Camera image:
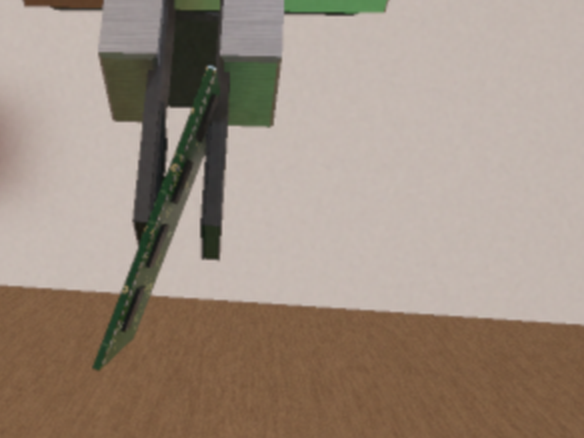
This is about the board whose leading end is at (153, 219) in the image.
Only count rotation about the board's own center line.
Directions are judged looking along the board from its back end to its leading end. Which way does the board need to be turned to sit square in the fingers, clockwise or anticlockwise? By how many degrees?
17.9° clockwise
